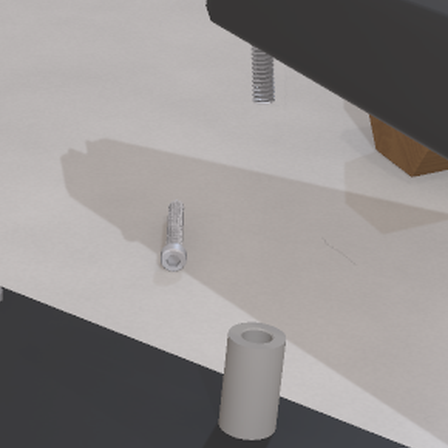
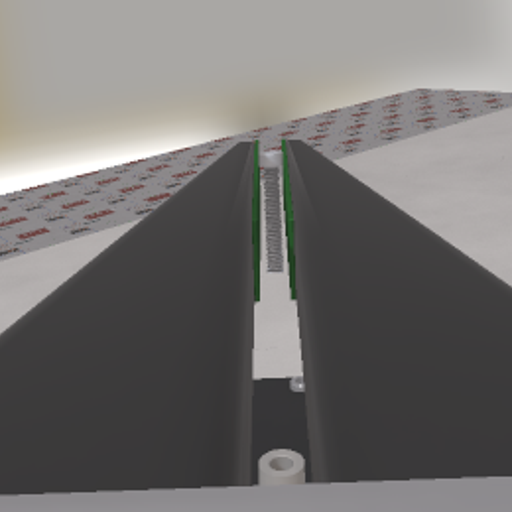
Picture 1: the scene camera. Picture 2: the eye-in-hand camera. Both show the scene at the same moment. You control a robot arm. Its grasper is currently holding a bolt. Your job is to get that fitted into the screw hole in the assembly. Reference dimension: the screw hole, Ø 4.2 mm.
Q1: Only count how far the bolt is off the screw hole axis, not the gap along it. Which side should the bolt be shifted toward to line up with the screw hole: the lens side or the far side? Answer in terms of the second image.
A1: the lens side
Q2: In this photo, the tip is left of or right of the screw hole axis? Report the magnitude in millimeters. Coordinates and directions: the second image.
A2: 0.2 mm right
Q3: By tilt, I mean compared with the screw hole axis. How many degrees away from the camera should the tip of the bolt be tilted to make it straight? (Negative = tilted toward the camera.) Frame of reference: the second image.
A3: 8.3°
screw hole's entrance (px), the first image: (257, 335)
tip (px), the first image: (263, 101)
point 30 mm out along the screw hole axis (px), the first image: (280, 129)
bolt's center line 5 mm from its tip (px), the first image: (262, 64)
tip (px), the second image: (275, 272)
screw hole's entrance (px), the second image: (281, 462)
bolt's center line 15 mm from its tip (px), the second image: (271, 184)
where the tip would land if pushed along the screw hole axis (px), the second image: (282, 452)
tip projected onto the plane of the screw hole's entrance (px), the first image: (239, 328)
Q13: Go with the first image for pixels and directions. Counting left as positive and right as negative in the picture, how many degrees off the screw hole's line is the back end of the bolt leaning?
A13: 7.4°
